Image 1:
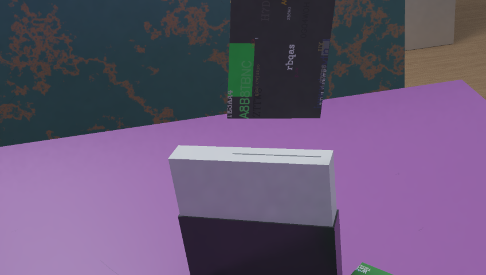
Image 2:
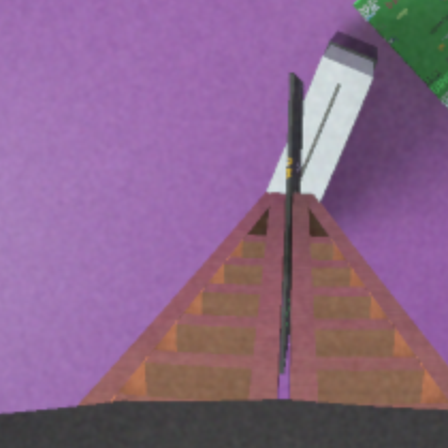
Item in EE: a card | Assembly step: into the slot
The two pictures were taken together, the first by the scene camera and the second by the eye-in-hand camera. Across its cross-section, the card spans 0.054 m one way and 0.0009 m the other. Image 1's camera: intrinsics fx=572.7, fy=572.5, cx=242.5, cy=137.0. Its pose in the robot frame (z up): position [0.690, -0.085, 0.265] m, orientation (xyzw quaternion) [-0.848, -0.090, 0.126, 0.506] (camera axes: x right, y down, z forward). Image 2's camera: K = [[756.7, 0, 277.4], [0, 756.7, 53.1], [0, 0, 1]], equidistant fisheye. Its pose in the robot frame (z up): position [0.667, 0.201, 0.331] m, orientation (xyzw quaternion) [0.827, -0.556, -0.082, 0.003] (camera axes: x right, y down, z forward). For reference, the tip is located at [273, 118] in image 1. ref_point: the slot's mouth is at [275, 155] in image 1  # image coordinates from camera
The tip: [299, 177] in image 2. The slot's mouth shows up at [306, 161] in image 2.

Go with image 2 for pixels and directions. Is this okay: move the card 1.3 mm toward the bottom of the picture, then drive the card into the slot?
No. Tilt the card's back end 4° left and 9° toward the bottom of the picture, pivoting on its tip. Roll it 21° clockwise, as seen from its back end. Then make that move, and guide it straight in.
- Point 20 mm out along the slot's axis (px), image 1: [272, 125]
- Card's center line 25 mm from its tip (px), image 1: [277, 78]
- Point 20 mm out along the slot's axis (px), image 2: [300, 178]
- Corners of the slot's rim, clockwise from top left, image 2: [336, 85], [340, 87], [278, 233], [274, 232]
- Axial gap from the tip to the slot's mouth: 24.5 mm
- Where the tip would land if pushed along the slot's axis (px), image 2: [307, 158]
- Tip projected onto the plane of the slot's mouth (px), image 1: [277, 155]
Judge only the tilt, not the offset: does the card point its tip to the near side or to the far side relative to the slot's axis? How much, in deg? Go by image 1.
4° to the far side
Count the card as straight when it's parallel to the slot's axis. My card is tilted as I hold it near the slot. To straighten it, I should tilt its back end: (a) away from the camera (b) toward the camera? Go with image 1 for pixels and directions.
a
